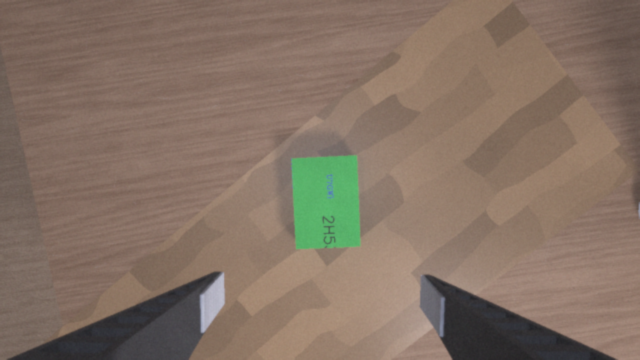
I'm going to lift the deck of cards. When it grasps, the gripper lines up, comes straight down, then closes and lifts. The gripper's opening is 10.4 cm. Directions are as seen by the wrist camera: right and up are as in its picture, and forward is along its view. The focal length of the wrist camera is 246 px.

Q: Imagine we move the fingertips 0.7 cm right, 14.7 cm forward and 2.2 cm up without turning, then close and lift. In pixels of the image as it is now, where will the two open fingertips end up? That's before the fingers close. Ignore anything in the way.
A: (280, 211) and (372, 212)

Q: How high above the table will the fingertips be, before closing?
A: 0.7 cm

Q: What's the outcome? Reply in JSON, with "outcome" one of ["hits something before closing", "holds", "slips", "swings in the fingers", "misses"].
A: {"outcome": "holds"}

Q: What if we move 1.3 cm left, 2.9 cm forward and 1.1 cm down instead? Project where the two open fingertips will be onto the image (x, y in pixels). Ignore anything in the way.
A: (221, 285) and (381, 287)

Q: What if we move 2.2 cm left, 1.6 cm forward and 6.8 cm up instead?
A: (197, 162) and (371, 163)

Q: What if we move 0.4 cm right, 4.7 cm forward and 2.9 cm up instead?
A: (254, 218) and (398, 220)

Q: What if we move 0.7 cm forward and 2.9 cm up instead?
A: (229, 229) and (414, 232)
